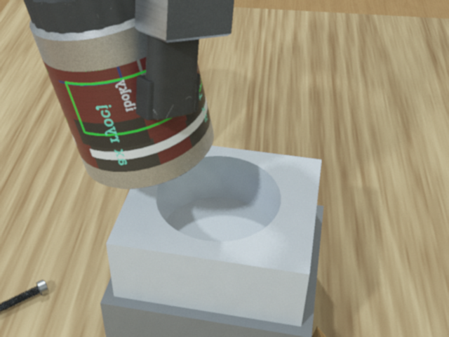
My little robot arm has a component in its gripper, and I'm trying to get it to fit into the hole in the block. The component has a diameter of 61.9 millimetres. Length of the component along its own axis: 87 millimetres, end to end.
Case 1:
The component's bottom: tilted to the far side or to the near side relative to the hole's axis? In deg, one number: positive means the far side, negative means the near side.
-4

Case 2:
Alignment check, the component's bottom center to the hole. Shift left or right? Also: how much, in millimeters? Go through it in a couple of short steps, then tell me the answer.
Bottom at (150, 149), hole at (218, 195)
Gap along the axis ≈ 31.6 mm
Pushed straight in, it lands at (153, 198)
Its miss has a component of 64.9 px left
Scale that way ≈ 1.99 px/mm
Offset = 64.9 / 1.99 = 32.6 mm
So: right, 32.6 mm

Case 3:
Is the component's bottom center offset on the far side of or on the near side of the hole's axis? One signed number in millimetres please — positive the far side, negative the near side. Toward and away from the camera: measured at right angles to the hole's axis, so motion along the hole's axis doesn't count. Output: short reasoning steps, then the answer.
Bottom at (150, 149), hole at (218, 195)
Gap along the axis ≈ 31.6 mm
Pushed straight in, it lands at (153, 198)
Its miss has a component of 1.1 px to the near side
Scale that way ≈ 1.36 px/mm
Offset = 1.1 / 1.36 = 0.8 mm
So: -0.8

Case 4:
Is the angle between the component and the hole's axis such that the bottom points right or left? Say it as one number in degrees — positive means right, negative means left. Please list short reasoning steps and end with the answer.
Bottom at (150, 149)
50 mm back along its center line: (120, 54)
If it were straight, that would be at (143, 56)
The difference has a component of 23.3 px left
At about 2.4 px/mm, that's 23.3 / 2.4 = 9.7 mm
Its top leans asin(9.7 / 50) = 11° that way, so its bottom points right
So: +11

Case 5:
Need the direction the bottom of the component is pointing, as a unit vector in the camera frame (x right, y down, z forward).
[0.18, 0.78, 0.59]

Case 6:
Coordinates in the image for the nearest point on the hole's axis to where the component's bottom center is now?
(219, 146)

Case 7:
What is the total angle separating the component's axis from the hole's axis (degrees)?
12°
